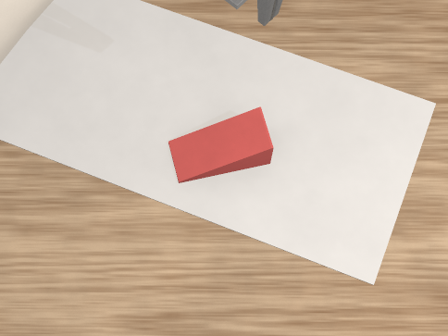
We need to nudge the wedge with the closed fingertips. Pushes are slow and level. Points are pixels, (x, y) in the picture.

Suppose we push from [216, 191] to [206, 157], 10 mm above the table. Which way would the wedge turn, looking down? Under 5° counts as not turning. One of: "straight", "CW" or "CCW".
CW
